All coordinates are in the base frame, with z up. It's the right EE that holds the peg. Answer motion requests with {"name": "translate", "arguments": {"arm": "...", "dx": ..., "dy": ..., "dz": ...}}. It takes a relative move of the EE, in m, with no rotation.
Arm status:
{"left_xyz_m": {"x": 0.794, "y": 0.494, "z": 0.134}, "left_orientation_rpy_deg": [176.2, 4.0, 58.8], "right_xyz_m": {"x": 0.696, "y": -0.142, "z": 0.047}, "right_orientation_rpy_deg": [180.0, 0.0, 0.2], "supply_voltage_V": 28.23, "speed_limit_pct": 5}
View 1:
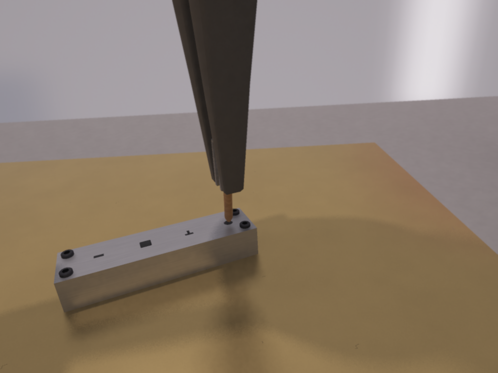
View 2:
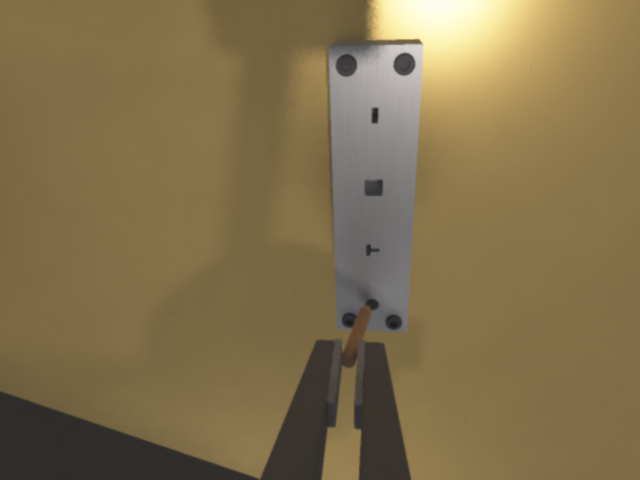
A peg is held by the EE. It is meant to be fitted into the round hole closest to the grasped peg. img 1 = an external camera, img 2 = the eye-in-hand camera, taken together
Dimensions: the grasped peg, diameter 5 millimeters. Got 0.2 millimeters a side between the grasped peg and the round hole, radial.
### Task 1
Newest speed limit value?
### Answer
5%
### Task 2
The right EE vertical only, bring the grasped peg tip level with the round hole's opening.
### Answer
{"name": "translate", "arguments": {"arm": "right", "dx": 0.000, "dy": 0.000, "dz": -0.002}}
